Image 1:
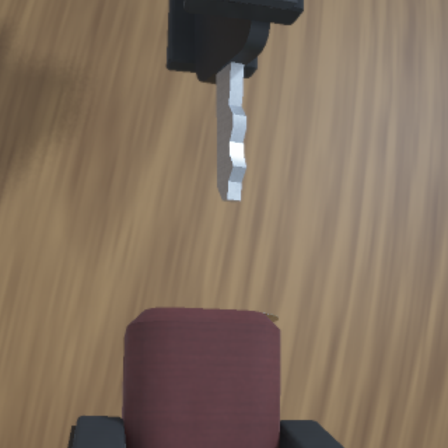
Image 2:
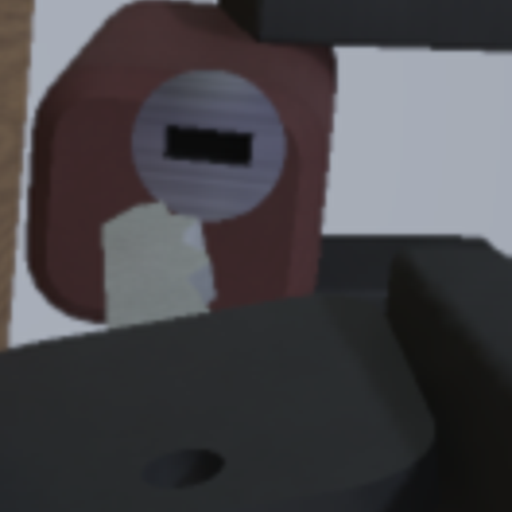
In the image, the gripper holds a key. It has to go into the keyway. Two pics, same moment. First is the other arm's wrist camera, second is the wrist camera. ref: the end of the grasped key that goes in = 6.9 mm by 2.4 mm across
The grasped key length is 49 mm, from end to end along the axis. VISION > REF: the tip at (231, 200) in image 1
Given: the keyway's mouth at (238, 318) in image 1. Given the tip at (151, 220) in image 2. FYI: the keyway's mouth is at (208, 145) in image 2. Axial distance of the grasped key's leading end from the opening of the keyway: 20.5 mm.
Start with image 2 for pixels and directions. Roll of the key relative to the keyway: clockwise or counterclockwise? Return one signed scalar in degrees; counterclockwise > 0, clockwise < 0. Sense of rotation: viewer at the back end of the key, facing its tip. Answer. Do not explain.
13.7

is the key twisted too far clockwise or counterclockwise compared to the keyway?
counterclockwise

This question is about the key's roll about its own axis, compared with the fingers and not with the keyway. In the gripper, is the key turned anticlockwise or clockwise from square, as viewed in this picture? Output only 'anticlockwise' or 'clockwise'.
anticlockwise

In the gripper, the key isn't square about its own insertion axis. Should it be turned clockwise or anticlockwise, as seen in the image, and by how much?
clockwise, 14.0°

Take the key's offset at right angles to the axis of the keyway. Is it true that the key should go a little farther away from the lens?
No

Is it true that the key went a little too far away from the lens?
Yes

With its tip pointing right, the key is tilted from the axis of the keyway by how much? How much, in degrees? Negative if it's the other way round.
-9.6

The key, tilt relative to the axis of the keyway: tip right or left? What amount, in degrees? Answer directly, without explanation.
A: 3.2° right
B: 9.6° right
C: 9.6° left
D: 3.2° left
C
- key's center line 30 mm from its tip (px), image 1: (229, 39)
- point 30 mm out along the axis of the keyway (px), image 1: (234, 145)
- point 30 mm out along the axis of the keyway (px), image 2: (164, 259)
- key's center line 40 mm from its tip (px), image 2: (184, 466)
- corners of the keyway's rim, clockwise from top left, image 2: (166, 124), (253, 133), (250, 167), (163, 158)
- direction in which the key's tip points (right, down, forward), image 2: [0.11, -0.24, 0.97]
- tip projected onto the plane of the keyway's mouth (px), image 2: (183, 148)
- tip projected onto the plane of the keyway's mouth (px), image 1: (233, 320)
